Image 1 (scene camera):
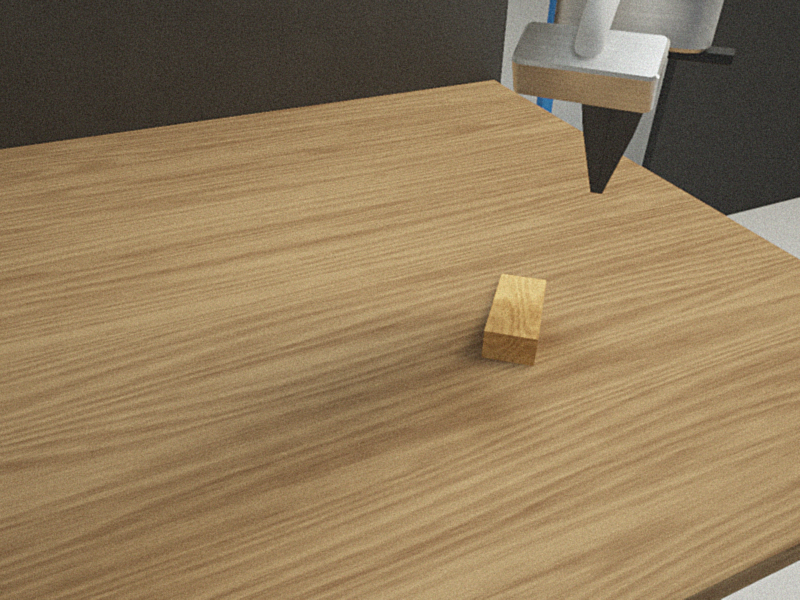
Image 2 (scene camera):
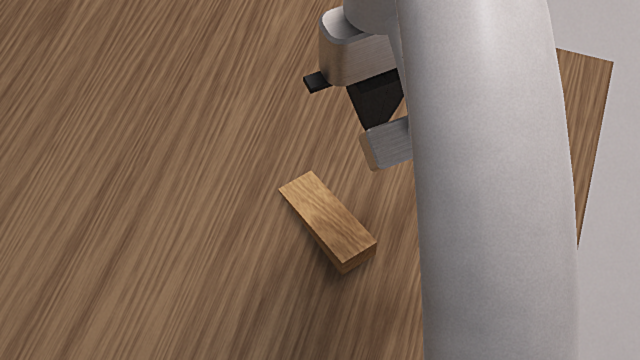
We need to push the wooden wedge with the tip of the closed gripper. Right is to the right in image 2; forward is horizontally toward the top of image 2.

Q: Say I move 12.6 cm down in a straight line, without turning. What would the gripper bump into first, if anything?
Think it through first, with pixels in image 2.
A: Path of the gripper's tip: [369, 131] to [363, 206]
Height above the table: 11.8 cm to -0.8 cm
After 11.8 cm, a finger hits the table at [358, 198].
Answer: The table
